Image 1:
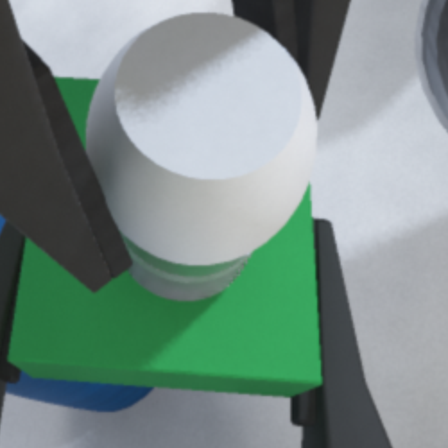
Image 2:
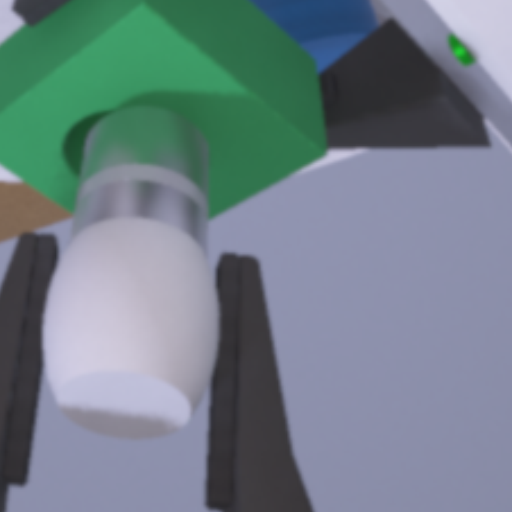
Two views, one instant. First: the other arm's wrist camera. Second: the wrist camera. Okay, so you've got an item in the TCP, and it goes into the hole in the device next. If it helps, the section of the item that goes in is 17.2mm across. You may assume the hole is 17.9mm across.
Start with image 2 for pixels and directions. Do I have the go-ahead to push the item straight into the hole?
No. Shift the item 0.003 m to the left and 0.005 m further from the camera. Then guide it straight in.

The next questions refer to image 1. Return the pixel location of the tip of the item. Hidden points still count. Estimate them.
[183, 230]

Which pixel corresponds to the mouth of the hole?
[177, 191]

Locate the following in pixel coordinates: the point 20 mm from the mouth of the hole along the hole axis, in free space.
[184, 130]

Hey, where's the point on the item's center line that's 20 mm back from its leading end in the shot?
[193, 174]

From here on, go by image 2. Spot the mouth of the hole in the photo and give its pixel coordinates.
[124, 155]

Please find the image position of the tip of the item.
[147, 148]

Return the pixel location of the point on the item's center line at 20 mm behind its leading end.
[136, 265]

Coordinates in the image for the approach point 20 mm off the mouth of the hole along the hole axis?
[111, 267]

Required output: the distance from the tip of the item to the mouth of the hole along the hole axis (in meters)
0.003 m

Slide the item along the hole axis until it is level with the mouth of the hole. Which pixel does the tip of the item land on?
[148, 133]

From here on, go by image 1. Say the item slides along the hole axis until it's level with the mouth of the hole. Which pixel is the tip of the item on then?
[182, 236]
